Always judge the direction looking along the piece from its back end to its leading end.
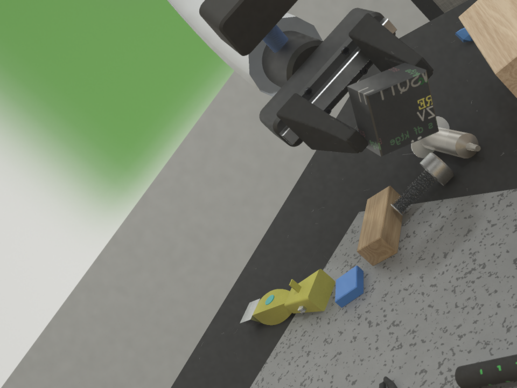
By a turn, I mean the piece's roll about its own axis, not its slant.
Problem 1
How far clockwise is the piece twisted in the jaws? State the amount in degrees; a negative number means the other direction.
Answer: -27
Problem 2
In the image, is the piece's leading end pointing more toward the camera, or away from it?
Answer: Toward
